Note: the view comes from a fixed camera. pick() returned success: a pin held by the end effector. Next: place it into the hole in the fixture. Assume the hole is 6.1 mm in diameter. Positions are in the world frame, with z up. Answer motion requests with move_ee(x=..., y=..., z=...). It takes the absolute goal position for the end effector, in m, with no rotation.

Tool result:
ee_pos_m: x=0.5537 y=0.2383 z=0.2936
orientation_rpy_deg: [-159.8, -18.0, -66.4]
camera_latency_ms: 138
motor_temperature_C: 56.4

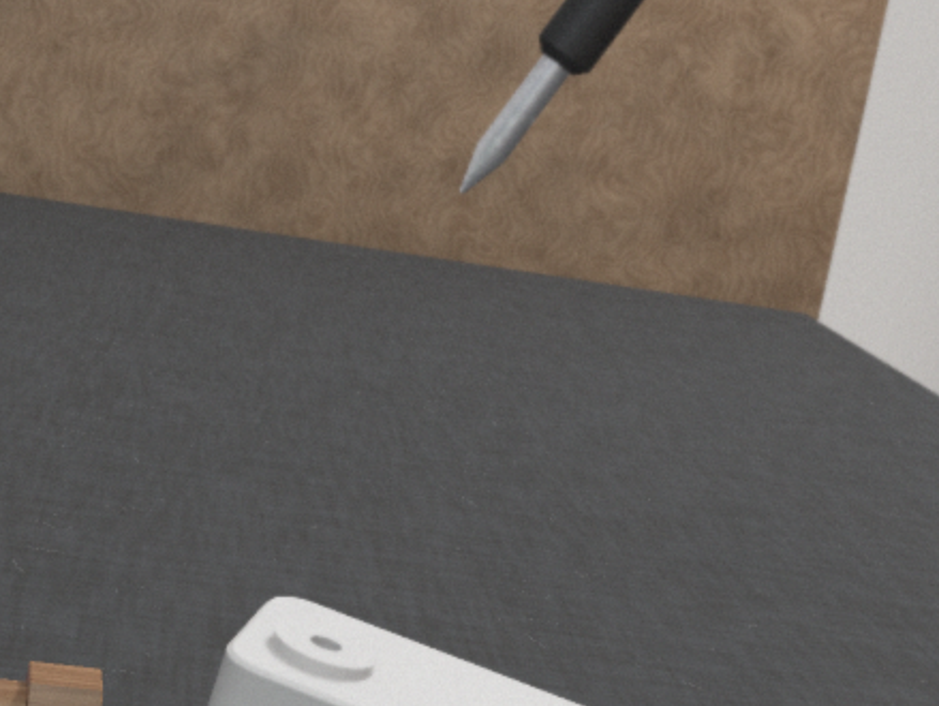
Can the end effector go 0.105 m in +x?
move_ee(x=0.6587, y=0.2383, z=0.2936)
